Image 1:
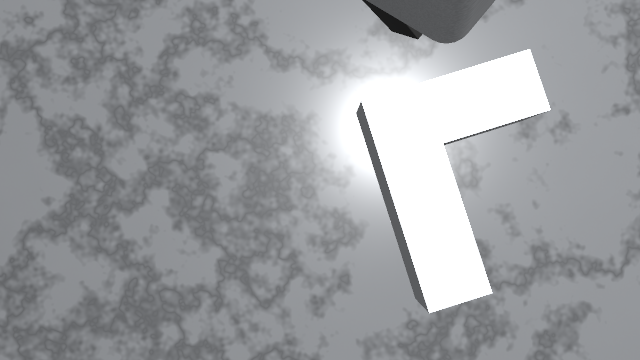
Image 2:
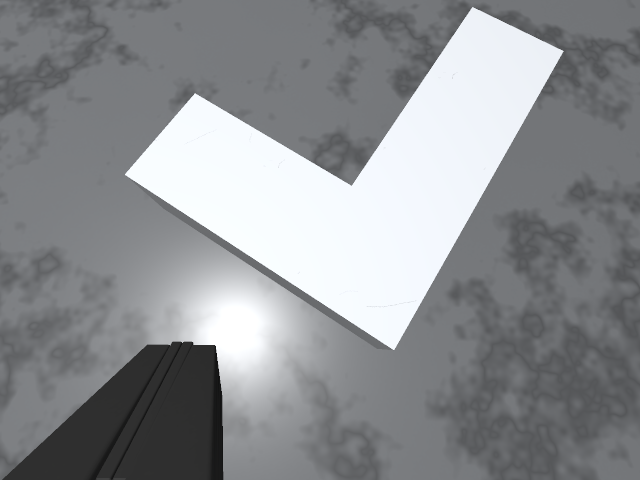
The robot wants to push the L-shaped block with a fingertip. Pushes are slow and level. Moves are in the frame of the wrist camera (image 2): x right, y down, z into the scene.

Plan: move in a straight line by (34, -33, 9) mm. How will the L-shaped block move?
It slides along with almost no turn.
